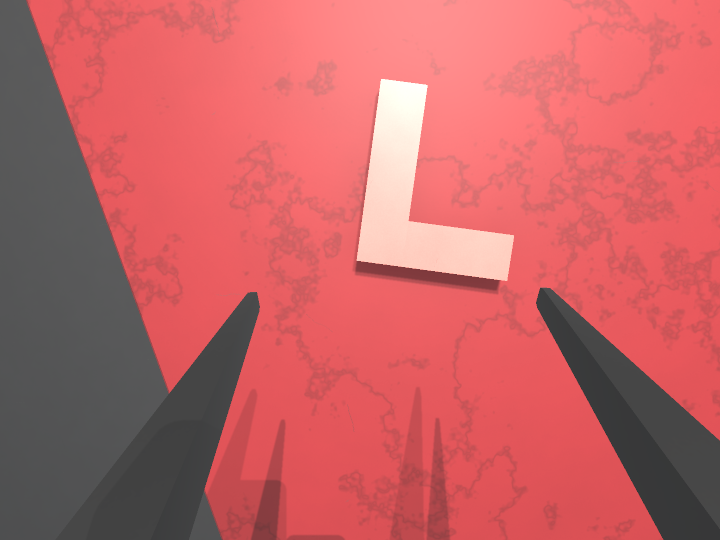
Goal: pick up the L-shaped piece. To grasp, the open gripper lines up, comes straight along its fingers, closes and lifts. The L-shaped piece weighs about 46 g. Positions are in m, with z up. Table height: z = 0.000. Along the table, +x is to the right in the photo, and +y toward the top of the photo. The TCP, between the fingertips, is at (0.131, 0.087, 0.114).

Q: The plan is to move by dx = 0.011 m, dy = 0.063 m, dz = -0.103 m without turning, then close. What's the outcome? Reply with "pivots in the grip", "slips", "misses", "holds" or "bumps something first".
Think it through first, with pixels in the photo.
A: Open fingertips: (324, 165) and (479, 162)
Their height above the table: 0.011 m
Way in: clear.
The fingers overlap it by 0.004 m from their tips.
Width at the pads: 0.027 m
Once gripped, the pads press on it about 15° from head-on.
Weight: about 46 g
Center of mass: (415, 203)
The pads can hold that.
Answer: holds
